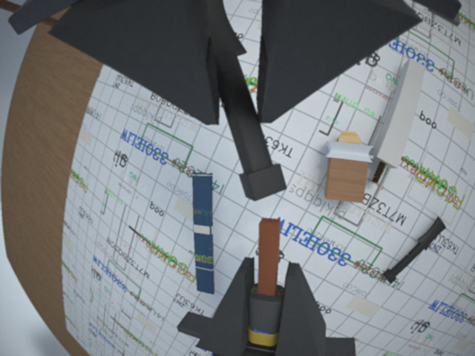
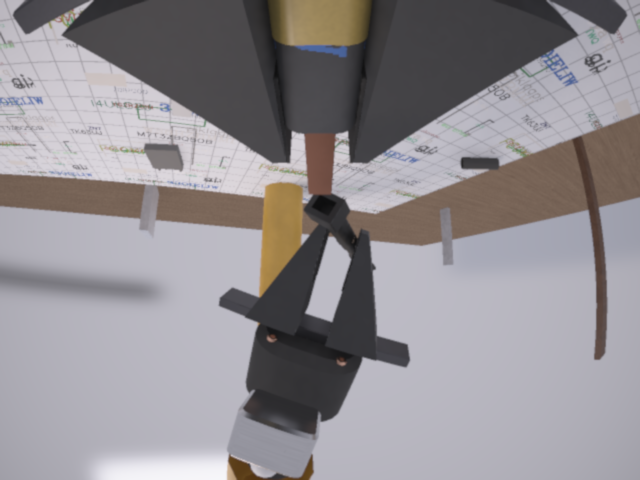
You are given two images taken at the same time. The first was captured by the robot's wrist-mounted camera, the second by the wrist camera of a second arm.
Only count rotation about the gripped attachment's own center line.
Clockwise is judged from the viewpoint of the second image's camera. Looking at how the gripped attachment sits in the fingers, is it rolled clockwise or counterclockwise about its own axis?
clockwise

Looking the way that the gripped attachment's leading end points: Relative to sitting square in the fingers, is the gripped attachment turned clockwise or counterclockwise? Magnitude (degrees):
counterclockwise, 14.8°
